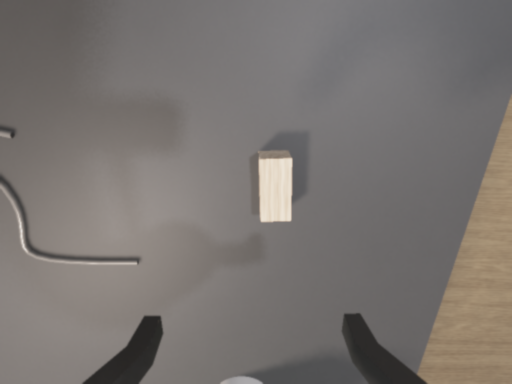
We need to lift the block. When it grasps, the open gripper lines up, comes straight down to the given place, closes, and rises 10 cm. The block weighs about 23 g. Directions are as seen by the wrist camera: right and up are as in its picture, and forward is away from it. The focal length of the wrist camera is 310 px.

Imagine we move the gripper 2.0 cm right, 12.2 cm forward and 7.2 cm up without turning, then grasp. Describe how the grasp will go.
It's held firmly, and lifts cleanly.

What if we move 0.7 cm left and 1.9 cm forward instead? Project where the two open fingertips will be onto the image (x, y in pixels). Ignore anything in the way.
[159, 309] and [319, 308]

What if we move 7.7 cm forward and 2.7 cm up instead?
[193, 242] and [313, 241]

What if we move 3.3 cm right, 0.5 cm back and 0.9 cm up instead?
[229, 311] and [416, 309]

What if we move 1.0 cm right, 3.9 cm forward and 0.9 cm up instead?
[197, 283] and [341, 282]
